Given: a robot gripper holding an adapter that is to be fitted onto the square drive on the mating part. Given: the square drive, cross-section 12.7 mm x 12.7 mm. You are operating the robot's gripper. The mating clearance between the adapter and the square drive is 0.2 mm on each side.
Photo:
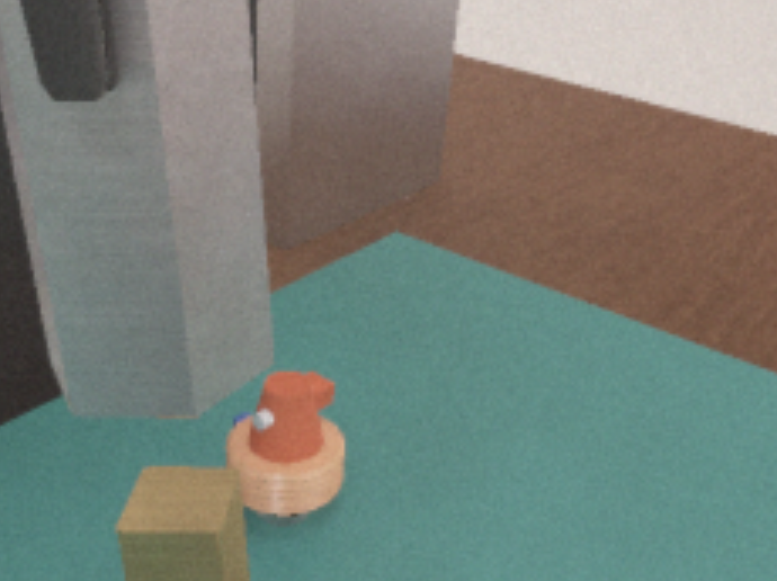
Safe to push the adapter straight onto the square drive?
Yes. It's lined up and straight, so guide it straight on.
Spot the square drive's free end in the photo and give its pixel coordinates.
(180, 497)
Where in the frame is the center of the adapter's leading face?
(162, 364)
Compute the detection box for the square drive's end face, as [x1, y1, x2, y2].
[114, 466, 240, 532]
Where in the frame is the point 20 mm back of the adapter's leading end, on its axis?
(141, 202)
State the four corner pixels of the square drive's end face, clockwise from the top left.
(144, 466), (240, 467), (220, 532), (114, 531)
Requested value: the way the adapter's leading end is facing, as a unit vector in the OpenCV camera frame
[-0.01, 0.90, 0.44]
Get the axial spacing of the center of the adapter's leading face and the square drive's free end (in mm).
19.3
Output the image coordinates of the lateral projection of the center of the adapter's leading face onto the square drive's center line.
(162, 364)
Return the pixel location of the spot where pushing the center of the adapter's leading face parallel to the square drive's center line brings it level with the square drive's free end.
(180, 497)
